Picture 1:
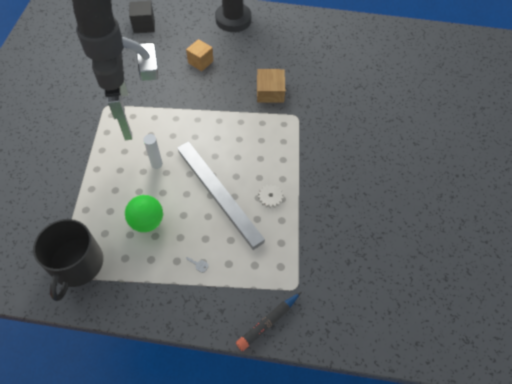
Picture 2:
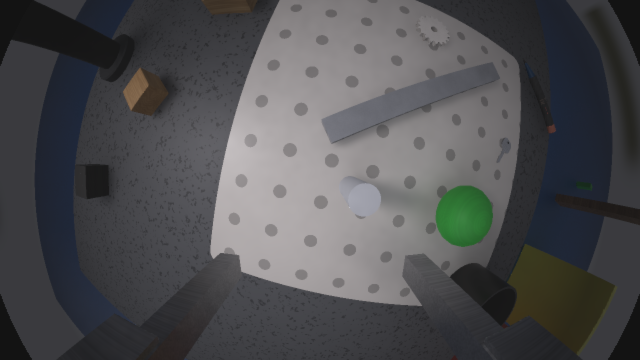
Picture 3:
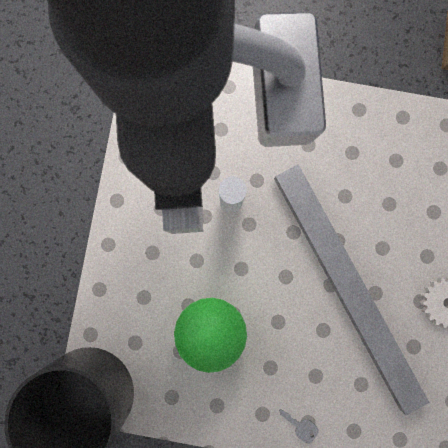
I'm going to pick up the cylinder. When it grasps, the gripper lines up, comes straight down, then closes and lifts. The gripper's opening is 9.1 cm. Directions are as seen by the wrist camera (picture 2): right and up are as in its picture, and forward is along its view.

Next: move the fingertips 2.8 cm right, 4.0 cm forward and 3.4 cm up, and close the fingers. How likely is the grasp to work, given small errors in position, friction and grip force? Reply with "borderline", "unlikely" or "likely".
borderline

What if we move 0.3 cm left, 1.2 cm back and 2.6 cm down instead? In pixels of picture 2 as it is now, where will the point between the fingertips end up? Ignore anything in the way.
[315, 319]

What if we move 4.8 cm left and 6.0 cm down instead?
[249, 341]

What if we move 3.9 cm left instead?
[251, 266]

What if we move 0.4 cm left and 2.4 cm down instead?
[315, 304]
